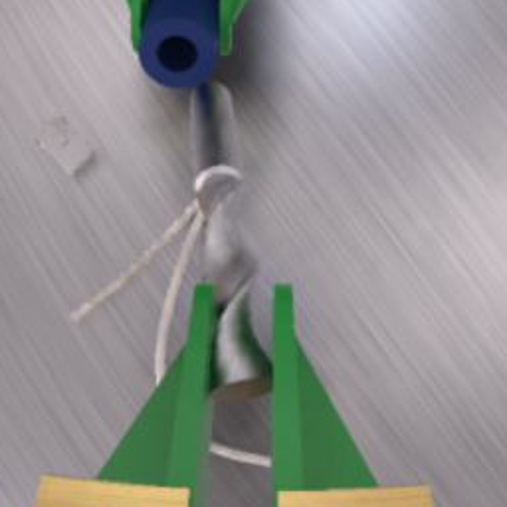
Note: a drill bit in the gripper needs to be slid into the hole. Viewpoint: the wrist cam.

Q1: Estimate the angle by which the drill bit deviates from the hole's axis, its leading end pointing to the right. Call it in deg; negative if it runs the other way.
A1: -5
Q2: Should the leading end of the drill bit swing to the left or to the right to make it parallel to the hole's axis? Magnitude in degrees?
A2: Right, 5 degrees
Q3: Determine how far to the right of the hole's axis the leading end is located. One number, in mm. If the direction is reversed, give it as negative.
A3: +9.7
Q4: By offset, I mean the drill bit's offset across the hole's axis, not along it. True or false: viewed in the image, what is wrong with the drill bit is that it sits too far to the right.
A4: True
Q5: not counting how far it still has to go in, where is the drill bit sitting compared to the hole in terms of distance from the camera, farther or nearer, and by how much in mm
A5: farther, 8.0 mm
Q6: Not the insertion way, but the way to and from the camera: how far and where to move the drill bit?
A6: 8.0 mm closer to the camera
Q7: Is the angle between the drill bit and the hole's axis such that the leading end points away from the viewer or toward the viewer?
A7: Away
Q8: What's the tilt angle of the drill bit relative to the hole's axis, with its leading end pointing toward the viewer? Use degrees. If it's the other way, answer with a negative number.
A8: -5
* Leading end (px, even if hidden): x=210, y=98
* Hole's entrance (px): x=177, y=54
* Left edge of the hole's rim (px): x=156, y=51
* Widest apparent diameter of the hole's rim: 41 px
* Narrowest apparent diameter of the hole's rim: 36 px
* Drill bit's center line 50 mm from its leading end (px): x=224, y=216
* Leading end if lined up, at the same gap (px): x=174, y=65
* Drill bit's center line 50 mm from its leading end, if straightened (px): x=198, y=232
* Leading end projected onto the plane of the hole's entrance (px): x=211, y=86
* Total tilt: 7 degrees
